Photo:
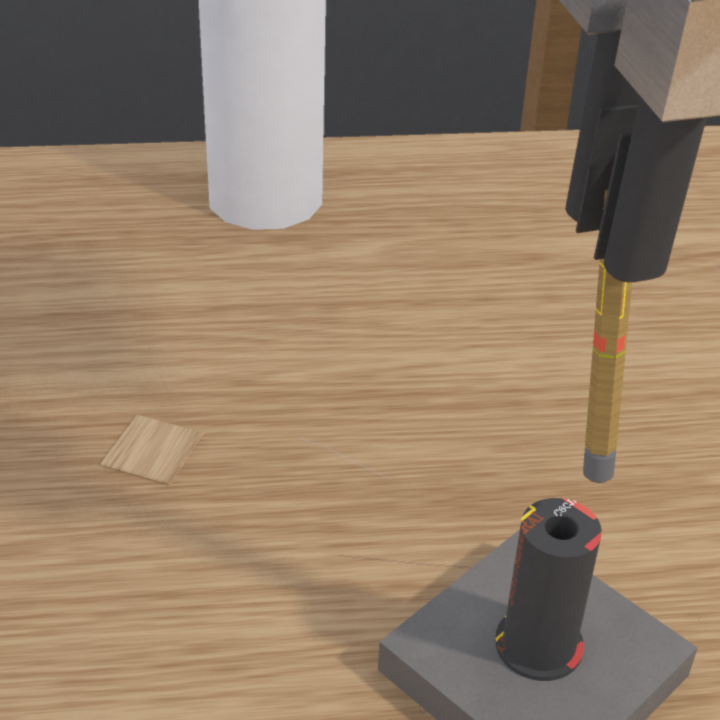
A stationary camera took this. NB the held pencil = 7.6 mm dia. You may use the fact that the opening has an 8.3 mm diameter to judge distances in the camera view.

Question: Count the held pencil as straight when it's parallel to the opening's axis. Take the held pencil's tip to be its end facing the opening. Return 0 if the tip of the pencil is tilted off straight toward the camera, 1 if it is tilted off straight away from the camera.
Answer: 0

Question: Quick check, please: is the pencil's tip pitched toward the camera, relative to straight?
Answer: Yes

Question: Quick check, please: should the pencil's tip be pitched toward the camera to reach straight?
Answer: No

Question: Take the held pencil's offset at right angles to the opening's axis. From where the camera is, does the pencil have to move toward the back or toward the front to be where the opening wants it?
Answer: front

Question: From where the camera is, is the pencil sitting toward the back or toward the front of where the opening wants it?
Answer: back

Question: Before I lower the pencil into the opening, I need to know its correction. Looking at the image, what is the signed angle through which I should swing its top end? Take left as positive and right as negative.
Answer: -5°

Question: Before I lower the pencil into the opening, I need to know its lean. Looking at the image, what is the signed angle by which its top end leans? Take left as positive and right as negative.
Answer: 5°

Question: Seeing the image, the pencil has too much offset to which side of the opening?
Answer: The right

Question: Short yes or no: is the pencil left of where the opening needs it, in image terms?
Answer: No
